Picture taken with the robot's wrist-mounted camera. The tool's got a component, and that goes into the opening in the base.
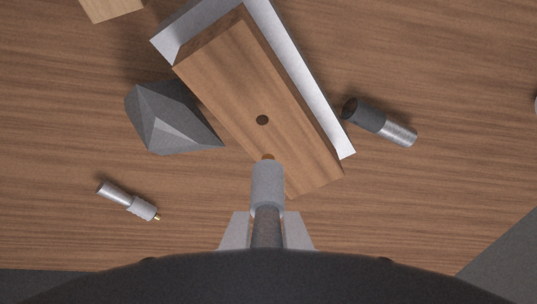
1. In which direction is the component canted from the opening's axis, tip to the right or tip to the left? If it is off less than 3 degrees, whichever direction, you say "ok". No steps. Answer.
right
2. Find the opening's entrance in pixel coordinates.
[262, 120]
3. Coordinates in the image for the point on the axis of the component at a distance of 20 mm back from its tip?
[267, 197]
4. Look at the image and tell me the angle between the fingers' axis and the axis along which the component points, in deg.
26 degrees
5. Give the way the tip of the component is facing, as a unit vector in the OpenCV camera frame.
[0.02, -0.66, 0.75]
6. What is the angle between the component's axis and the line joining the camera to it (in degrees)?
42 degrees
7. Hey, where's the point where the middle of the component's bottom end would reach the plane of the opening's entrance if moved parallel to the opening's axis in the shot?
[264, 121]
